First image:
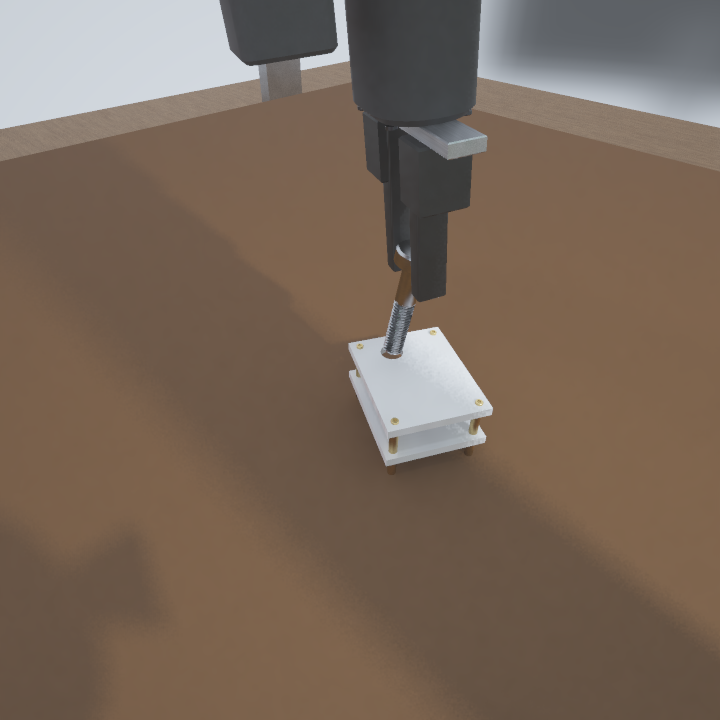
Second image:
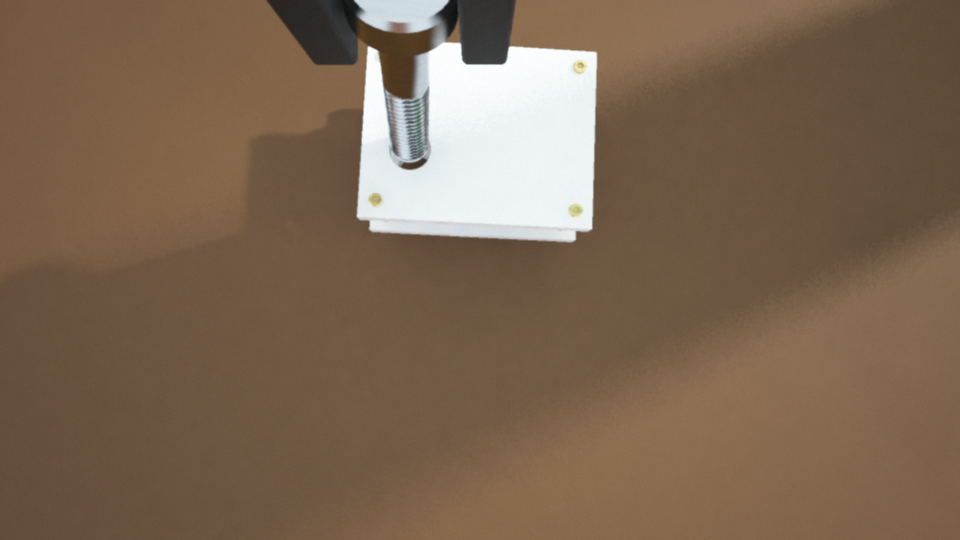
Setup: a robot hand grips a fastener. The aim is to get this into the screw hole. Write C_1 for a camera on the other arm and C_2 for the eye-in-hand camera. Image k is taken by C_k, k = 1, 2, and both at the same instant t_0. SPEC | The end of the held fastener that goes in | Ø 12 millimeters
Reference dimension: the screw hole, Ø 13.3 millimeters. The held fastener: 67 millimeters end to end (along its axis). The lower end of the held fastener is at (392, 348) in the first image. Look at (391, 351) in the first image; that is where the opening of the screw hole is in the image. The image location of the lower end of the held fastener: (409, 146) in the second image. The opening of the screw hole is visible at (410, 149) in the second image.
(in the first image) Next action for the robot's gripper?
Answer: Swing the fastener's rear end 9° to the left, pivoting on its leading end. Then slide it straight in.
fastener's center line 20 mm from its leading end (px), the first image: (399, 322)
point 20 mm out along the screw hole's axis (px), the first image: (393, 324)
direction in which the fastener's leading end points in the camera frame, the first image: [-0.16, 0.74, 0.66]
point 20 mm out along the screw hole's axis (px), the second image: (403, 125)
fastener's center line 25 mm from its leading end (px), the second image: (407, 101)
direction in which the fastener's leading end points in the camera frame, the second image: [-0.10, 0.22, 0.97]
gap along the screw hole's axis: 2 mm
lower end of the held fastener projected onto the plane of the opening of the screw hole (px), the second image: (410, 148)
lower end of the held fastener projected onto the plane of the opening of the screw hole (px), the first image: (392, 351)
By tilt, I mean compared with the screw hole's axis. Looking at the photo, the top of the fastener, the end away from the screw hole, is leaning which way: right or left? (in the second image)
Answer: right
